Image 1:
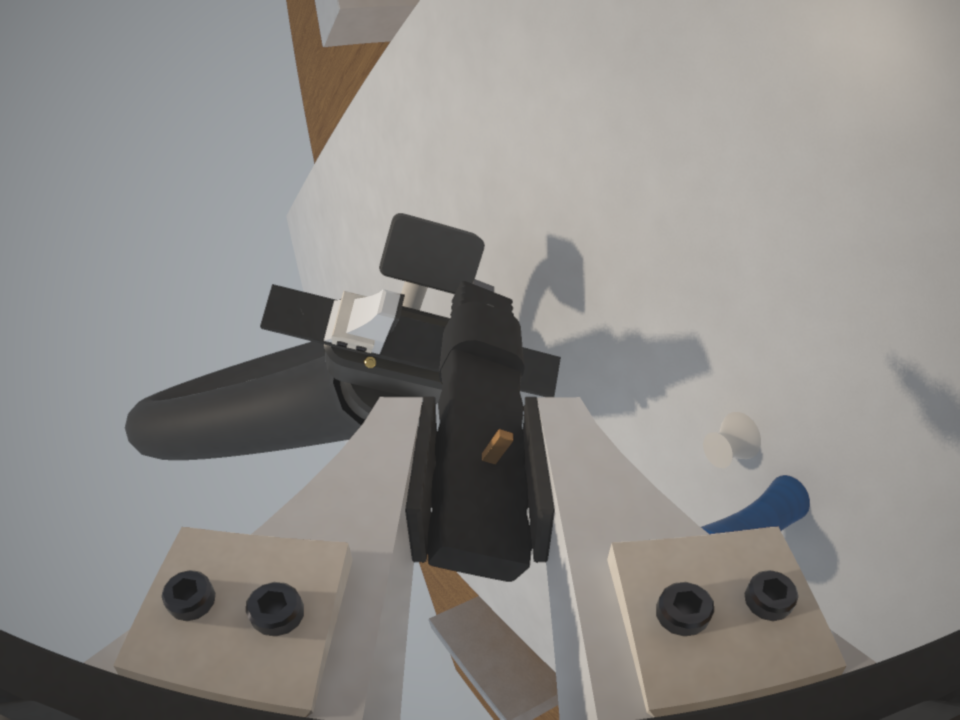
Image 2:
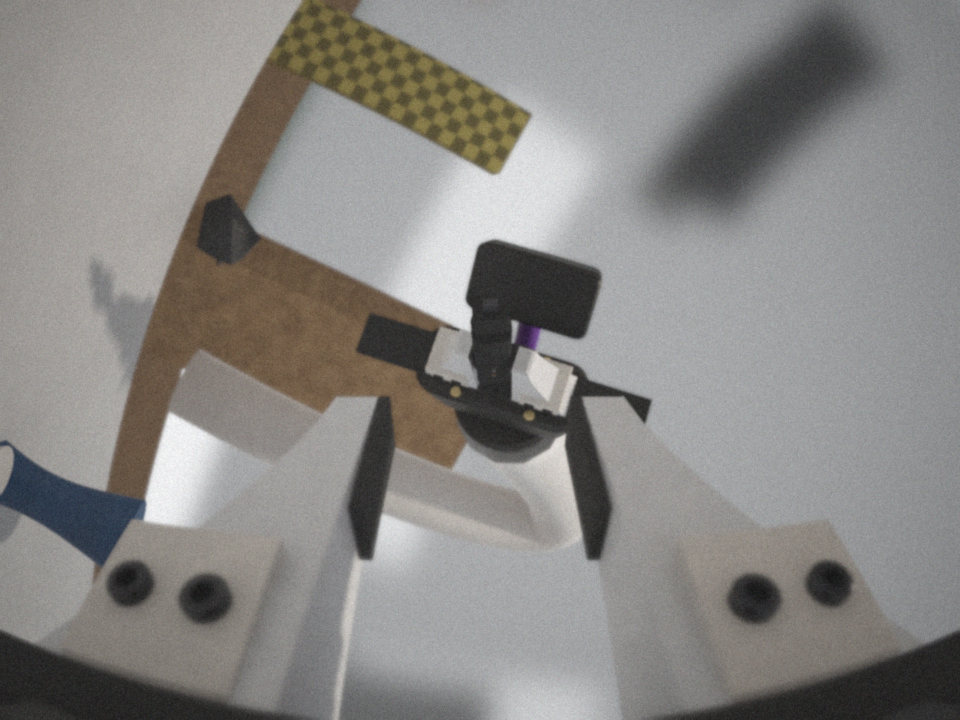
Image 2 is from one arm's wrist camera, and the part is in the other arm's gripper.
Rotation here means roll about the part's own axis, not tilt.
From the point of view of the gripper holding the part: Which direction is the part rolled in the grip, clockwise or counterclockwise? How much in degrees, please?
24 degrees clockwise
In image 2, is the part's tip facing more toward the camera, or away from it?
Toward
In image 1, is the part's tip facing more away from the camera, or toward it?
Away
